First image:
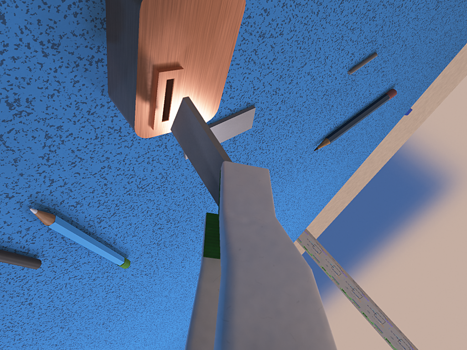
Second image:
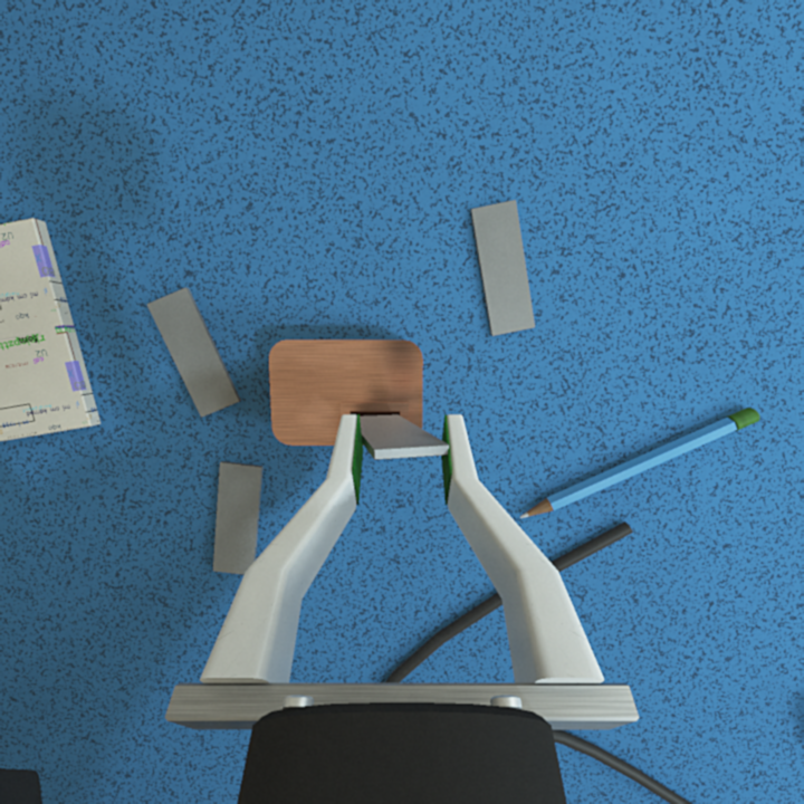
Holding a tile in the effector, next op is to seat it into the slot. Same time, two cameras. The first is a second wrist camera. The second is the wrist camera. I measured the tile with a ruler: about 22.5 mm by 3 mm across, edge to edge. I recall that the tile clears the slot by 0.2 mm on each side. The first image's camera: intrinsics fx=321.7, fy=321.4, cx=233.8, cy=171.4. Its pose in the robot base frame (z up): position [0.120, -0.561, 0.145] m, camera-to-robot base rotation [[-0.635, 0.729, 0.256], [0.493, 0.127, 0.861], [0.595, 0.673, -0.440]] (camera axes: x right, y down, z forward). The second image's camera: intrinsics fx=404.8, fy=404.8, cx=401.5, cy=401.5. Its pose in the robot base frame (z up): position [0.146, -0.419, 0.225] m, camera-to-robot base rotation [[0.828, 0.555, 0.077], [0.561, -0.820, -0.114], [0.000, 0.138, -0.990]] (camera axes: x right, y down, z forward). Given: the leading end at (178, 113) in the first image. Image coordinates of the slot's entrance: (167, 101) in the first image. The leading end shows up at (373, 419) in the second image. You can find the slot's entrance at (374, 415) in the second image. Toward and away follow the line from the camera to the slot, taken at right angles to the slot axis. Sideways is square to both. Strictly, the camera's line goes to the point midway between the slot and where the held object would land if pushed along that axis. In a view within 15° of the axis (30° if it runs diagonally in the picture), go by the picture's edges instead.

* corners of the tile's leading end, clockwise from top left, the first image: (182, 97), (188, 95), (175, 127), (169, 129)
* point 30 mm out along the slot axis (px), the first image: (204, 142)
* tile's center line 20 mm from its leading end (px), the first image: (201, 148)
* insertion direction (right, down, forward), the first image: [-0.59, -0.67, 0.44]
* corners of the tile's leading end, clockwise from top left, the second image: (347, 416), (398, 414), (398, 421), (347, 423)
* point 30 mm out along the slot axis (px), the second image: (369, 428)
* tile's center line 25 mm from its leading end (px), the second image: (384, 428)
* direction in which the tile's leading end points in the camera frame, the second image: [-0.25, -0.11, 0.96]
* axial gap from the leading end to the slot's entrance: 10 mm
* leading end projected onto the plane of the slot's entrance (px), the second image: (374, 415)
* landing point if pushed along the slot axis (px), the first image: (167, 101)
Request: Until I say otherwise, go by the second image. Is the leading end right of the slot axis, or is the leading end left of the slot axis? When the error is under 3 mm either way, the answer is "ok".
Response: ok
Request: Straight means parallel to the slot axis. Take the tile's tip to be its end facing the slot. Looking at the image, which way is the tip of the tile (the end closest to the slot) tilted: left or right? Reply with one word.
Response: left
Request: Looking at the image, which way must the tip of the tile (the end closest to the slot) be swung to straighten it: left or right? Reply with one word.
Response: right
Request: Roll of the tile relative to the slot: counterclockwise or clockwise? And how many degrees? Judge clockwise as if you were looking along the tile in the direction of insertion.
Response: 0°
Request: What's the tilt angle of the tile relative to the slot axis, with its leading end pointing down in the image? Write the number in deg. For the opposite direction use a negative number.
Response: 1
